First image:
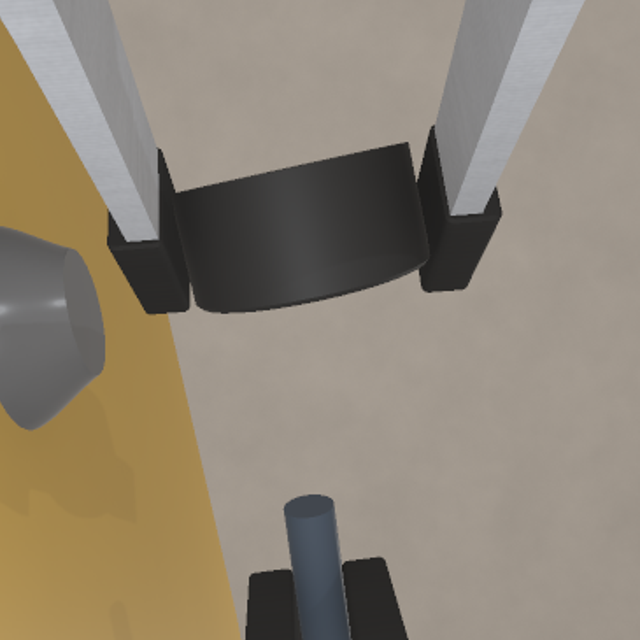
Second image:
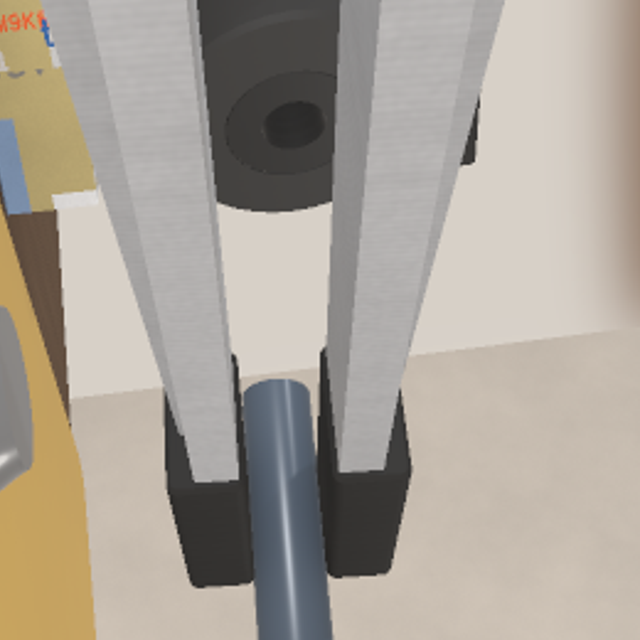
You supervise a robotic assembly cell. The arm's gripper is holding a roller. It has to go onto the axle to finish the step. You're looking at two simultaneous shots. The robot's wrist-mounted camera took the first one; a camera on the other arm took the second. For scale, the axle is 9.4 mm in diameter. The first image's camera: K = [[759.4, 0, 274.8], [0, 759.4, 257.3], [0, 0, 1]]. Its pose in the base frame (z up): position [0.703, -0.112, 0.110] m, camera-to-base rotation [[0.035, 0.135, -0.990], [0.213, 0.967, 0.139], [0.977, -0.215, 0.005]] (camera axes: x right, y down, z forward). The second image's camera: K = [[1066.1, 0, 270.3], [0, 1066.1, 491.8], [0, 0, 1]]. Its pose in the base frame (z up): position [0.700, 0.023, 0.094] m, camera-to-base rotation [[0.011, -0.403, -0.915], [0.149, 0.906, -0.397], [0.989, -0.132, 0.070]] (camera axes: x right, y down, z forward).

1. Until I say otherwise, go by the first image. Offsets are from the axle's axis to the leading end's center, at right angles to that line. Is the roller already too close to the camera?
Yes
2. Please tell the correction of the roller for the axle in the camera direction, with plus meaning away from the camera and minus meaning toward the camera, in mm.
+6 mm
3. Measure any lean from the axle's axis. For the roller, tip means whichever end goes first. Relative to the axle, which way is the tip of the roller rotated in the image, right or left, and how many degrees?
Right, 5 degrees
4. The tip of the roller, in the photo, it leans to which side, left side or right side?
right
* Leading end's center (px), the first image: (312, 281)
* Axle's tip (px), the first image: (308, 505)
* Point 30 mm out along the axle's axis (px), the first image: (287, 348)
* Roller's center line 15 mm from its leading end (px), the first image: (294, 194)
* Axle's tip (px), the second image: (275, 396)
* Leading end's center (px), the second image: (294, 125)
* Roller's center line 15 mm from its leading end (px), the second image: (278, 53)
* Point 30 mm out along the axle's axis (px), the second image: (261, 221)
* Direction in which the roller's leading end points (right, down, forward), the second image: [0.15, 0.90, -0.42]
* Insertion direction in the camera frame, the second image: [0.07, 0.91, -0.42]
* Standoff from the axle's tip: 0.042 m
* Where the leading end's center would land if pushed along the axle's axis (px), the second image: (319, 370)
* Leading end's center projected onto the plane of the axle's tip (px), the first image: (343, 516)
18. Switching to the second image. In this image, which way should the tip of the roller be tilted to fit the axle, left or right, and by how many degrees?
Left, 5 degrees
